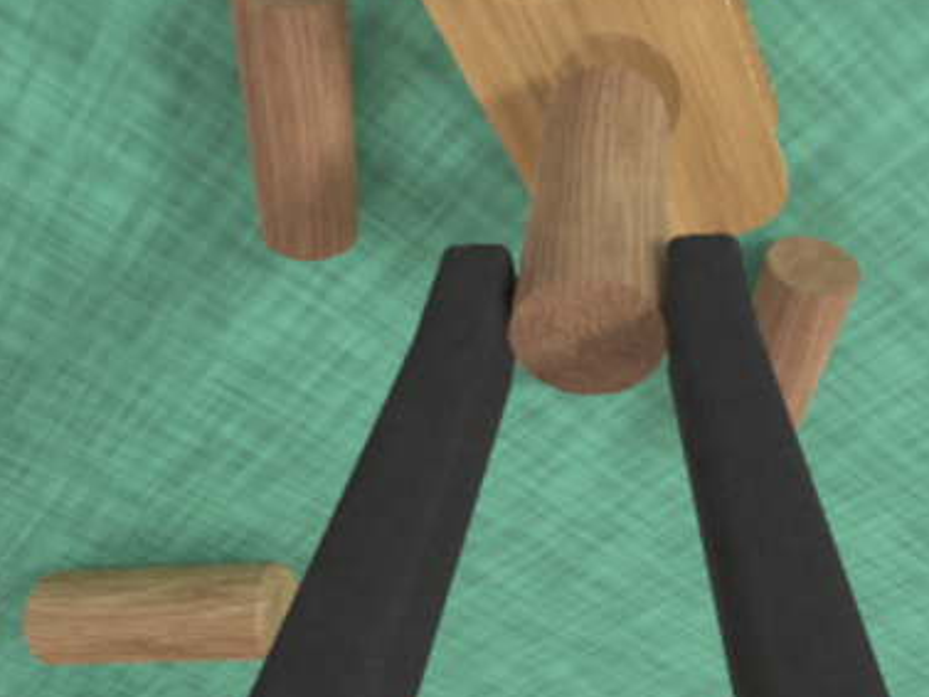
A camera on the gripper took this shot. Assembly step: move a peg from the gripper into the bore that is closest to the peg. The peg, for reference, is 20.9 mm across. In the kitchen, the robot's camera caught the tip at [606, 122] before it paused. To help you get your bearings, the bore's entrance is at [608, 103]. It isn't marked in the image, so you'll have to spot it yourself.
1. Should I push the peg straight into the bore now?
Yes. It's lined up and straight, so guide it straight in.
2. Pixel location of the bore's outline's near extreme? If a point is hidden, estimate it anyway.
[613, 44]
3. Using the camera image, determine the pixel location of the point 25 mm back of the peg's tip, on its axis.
[599, 207]
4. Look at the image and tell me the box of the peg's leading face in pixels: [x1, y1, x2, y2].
[544, 64, 667, 176]
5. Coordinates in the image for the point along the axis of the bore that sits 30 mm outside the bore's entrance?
[600, 201]
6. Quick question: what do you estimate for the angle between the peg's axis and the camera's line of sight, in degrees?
29.7
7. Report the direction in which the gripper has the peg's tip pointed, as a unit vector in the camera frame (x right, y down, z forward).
[0.06, -0.72, 0.69]
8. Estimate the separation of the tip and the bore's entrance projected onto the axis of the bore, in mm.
7
